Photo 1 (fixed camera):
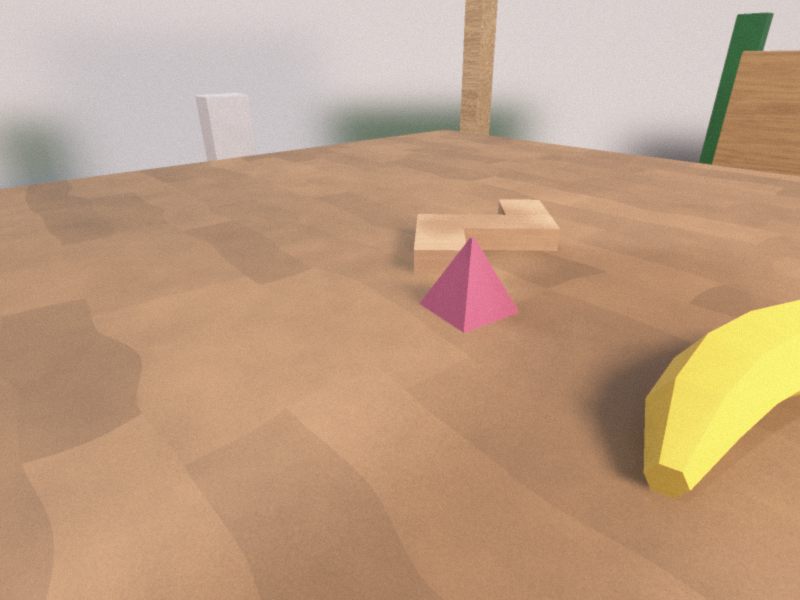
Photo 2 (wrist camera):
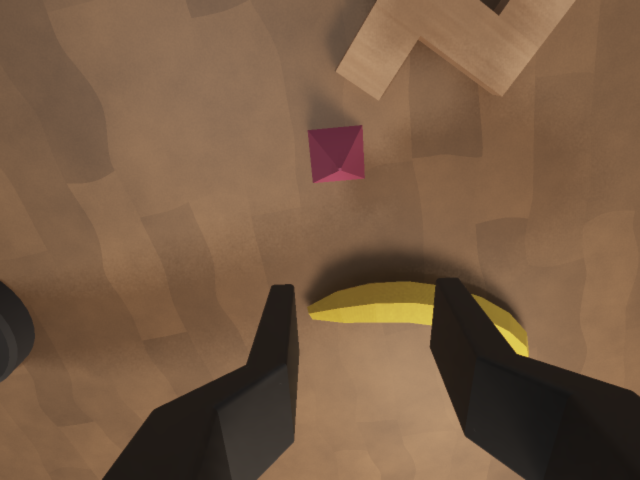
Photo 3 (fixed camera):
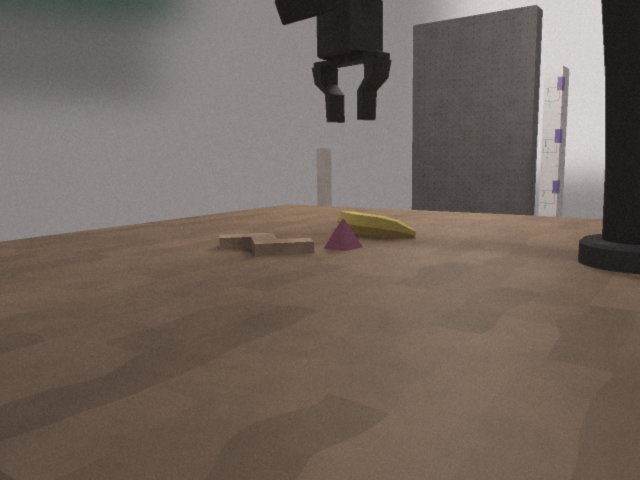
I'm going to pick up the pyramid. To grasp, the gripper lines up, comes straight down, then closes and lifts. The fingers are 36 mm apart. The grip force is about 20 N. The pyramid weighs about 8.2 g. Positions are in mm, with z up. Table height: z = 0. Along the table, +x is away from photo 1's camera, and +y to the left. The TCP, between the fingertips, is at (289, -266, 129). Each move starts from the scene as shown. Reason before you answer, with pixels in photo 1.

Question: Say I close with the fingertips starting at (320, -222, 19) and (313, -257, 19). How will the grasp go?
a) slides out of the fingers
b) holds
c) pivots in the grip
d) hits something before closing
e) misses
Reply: Open fingertips: (381, 249) and (465, 254)
Their height above the table: 19 mm
Way in: a finger hits the pyramid at (472, 238).
Answer: d

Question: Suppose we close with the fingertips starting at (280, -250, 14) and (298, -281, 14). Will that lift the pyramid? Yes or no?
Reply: Open fingertips: (456, 299) and (530, 278)
Their height above the table: 14 mm
Way in: clear.
The fingers overlap it by 12 mm from their tips.
Width at the pads: 15 mm
Once gripped, the pads press on it about 25° from head-on.
Weight: about 8.2 g
Center of mass: (469, 290), 5 mm horizontally from the middle of where it's gripped
The pads can hold that.
Answer: Yes

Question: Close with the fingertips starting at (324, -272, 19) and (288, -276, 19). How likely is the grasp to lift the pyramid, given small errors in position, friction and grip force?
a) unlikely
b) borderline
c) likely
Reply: Open fingertips: (496, 245) and (524, 278)
Their height above the table: 19 mm
Way in: clear.
The fingers overlap it by 4 mm from their tips.
They only catch its edge, so the first finger pushes it aside.
Answer: a
